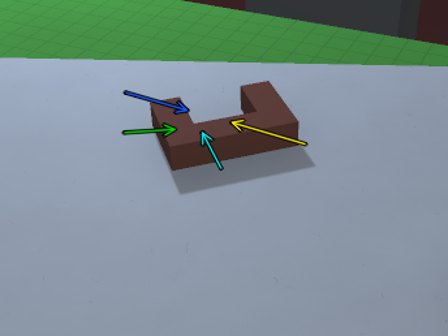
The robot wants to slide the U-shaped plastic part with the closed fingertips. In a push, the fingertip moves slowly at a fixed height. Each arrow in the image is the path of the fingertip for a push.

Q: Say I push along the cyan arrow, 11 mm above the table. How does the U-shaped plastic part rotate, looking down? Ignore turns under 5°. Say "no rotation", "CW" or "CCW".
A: CW
